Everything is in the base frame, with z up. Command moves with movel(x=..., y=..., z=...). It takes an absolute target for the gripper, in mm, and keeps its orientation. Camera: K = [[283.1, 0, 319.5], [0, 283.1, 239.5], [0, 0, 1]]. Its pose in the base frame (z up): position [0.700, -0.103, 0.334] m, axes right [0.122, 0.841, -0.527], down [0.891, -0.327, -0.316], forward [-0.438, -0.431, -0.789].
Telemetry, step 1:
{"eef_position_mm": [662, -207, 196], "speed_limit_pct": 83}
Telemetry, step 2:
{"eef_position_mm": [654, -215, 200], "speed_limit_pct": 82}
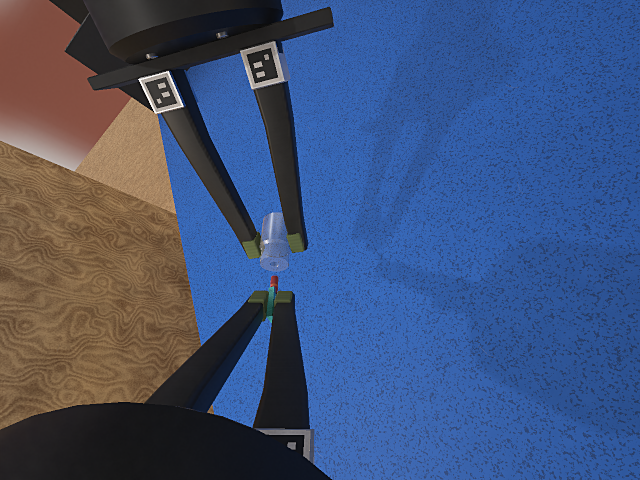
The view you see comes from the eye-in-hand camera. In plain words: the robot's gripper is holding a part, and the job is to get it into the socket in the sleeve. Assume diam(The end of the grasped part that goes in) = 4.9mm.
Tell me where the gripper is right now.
[654, -215, 200]
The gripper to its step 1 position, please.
movel(x=662, y=-207, z=196)
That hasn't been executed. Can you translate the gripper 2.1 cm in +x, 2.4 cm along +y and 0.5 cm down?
movel(x=675, y=-191, z=195)
